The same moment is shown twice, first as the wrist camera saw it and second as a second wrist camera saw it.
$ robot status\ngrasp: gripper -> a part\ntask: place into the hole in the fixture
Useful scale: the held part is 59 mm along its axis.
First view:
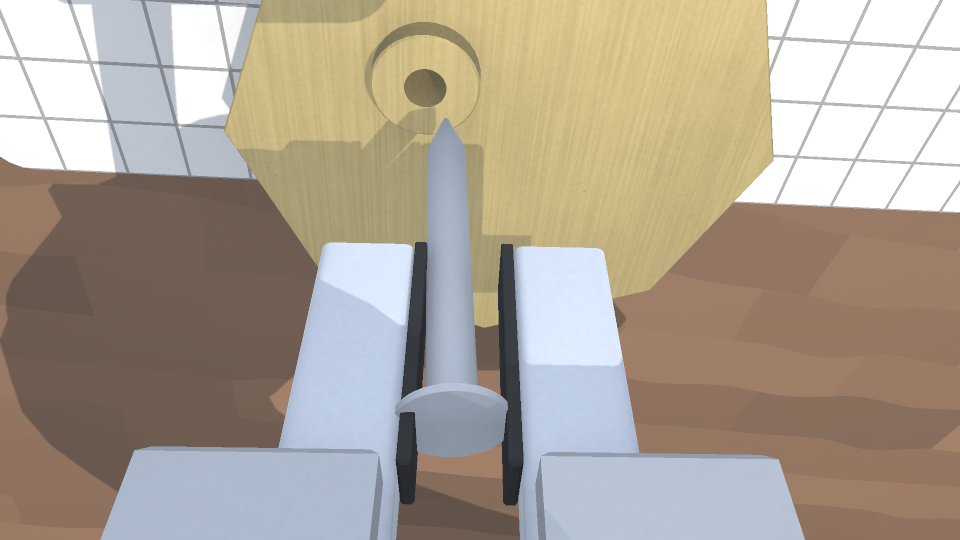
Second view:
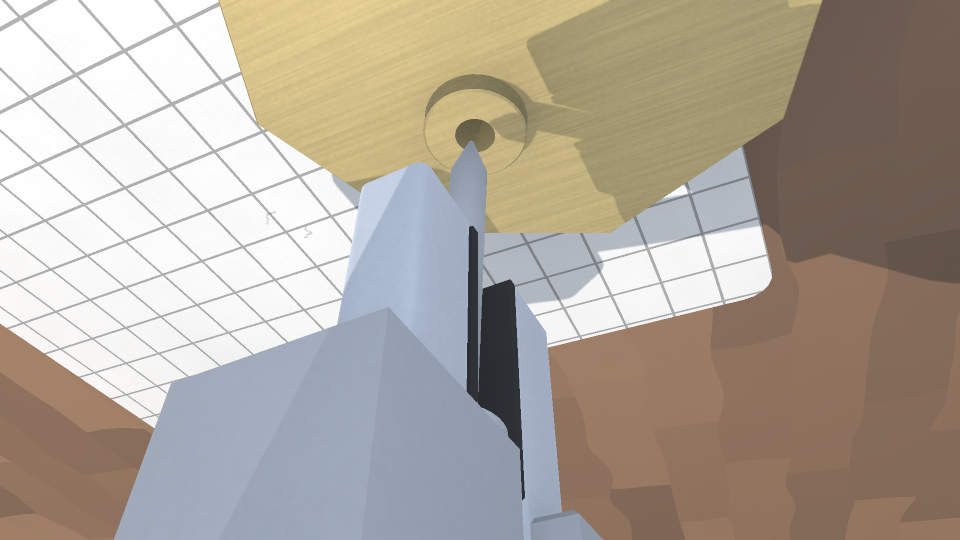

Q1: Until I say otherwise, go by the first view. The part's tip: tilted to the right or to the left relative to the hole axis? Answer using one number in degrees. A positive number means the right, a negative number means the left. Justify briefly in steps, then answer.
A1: Tip at (445, 120)
50 mm back along its center line: (450, 357)
If it were straight, that would be at (436, 352)
The difference has a component of 14.8 px to the right
At about 8.52 px/mm, that's 14.8 / 8.52 = 1.7 mm
Its rear end leans asin(1.7 / 50) = 2° that way, so its tip points to the left
=> -2
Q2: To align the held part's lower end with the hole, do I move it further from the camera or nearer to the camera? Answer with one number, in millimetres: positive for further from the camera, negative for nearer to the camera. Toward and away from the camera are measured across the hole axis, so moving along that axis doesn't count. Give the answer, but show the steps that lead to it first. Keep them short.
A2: The first view: tip at (445, 120), hole at (425, 88)
The second view: tip at (471, 142), hole at (475, 135)
Let g be the gap along the axis, d the offset away from the first view's camera, and s the offset to the right in the first view
s ≈ 3.8 mm
In the first view it looks 4.8 mm out along the axis: 0.5 g + 0.87 d - 0.03 s = 4.8
In the second view it looks 1.2 mm out along the axis: 0.58 g - 0.36 d - 0.73 s = 1.2
Solving: g = 7.6 mm, d = 1.3 mm
=> -1.3
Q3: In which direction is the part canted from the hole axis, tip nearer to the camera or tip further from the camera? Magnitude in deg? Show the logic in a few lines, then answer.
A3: If it were straight, the part would be seen about 32° from end-on
It's seen about 33° from end-on
Its rear end leans 33 - 32 = 1° further from the camera, so its tip points nearer to the camera
=> Nearer, 1°
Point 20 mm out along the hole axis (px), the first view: (419, 154)
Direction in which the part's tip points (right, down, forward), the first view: [-0.05, -0.71, 0.70]
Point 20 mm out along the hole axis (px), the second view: (470, 207)
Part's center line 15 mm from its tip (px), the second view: (467, 196)
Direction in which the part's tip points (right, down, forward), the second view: [0.03, -0.70, 0.72]
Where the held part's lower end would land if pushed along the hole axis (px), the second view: (473, 117)
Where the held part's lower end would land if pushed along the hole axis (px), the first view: (446, 96)
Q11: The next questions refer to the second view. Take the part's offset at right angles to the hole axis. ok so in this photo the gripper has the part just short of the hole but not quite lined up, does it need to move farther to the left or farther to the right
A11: farther to the right
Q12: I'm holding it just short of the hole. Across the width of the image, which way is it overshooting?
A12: To the left.
